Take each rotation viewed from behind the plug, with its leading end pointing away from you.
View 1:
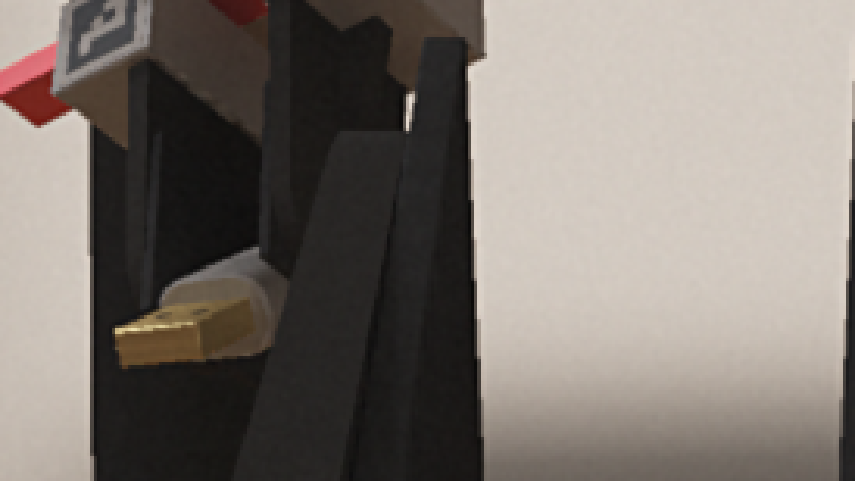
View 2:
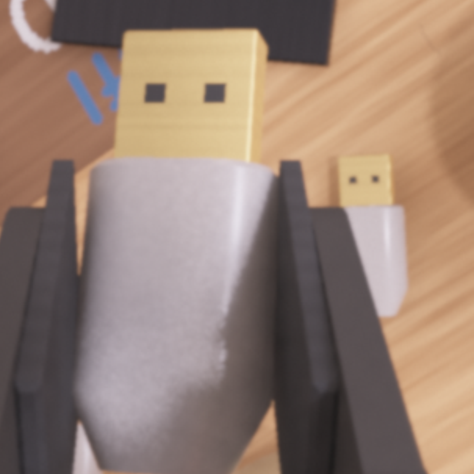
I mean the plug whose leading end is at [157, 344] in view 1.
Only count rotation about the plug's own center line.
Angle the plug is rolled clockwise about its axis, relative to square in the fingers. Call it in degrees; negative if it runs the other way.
-15
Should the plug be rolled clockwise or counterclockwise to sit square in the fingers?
clockwise
